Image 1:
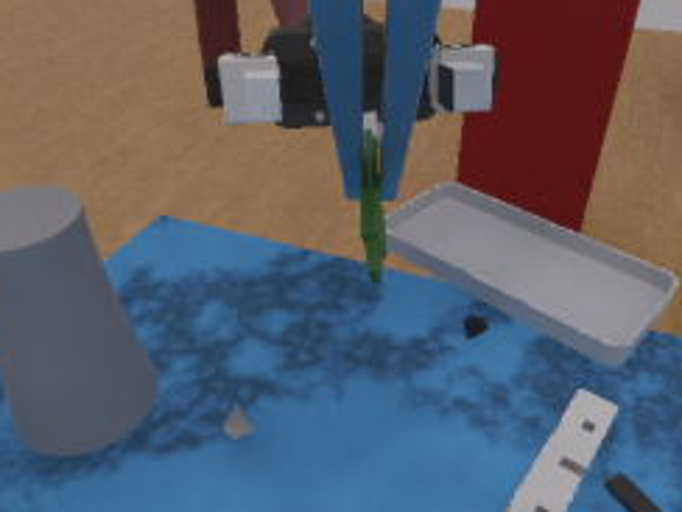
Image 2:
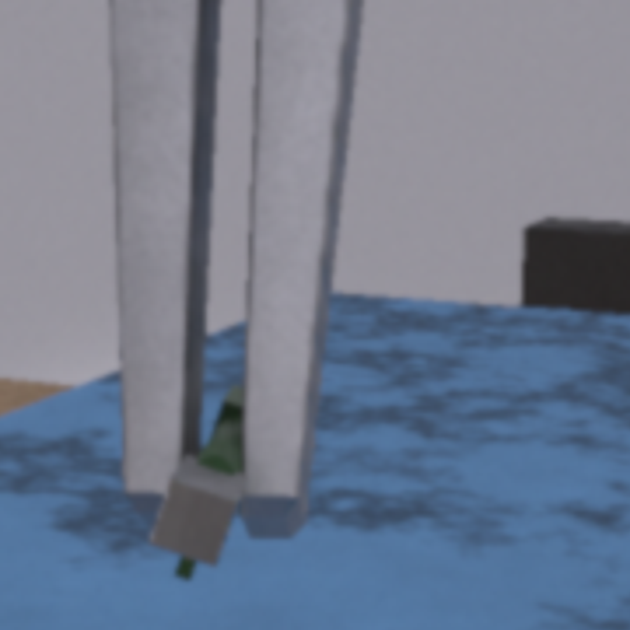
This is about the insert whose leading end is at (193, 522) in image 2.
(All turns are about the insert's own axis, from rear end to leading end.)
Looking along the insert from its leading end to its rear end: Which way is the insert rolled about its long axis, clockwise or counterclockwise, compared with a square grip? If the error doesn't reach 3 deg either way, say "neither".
clockwise
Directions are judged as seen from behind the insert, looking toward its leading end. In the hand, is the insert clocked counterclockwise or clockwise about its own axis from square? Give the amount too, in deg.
counterclockwise, 18 deg
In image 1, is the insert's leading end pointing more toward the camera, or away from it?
away
